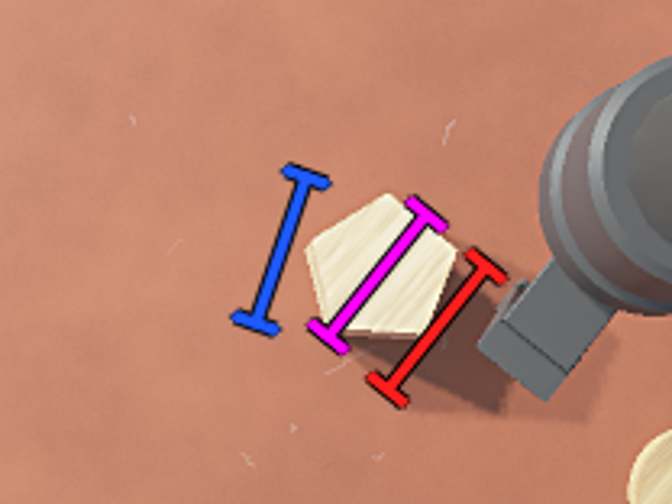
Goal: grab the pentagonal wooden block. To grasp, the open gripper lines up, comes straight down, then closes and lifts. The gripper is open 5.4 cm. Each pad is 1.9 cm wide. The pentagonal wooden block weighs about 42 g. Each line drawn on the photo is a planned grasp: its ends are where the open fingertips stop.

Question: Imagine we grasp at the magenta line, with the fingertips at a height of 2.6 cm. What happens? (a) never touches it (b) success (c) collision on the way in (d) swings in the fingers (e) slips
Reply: b
